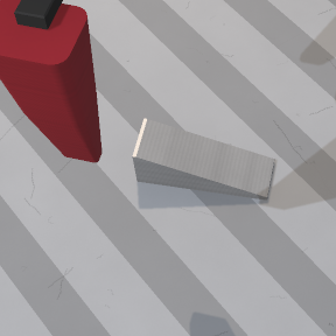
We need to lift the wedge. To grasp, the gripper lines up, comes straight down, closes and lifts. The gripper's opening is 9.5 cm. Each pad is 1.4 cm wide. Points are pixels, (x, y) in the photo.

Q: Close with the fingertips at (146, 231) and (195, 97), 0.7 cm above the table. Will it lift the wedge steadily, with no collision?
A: Yes.
